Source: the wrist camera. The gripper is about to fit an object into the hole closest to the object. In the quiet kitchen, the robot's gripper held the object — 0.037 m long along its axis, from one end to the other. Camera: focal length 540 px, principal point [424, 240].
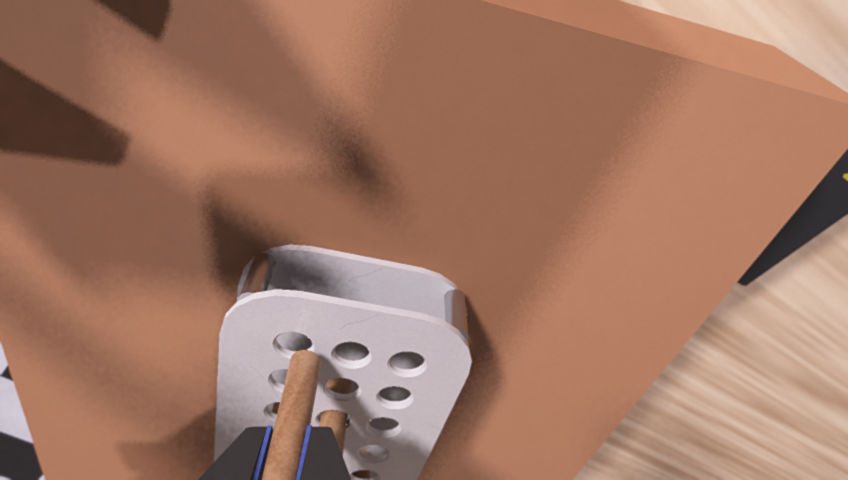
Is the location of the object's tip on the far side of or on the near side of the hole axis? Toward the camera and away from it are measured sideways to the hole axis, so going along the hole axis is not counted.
far side

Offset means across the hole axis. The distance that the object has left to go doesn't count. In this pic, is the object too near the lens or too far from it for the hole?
Too far

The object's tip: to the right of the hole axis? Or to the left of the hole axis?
right

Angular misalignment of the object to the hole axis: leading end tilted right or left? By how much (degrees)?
0°

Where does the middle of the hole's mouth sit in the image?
[293, 345]

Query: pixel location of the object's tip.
[306, 359]

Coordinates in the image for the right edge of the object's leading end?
[319, 361]

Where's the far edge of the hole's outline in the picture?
[291, 357]

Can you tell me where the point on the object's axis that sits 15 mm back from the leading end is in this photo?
[294, 418]

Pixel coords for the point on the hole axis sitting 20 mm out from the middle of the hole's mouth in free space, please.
[274, 426]

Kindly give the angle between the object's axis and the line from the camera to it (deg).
51

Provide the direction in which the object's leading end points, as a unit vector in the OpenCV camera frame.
[-0.01, -0.61, 0.79]

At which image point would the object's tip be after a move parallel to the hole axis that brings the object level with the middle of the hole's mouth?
[307, 352]

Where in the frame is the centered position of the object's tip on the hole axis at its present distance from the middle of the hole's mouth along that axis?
[292, 352]

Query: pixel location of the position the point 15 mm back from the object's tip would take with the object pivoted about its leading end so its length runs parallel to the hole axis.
[293, 418]

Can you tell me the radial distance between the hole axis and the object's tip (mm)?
4
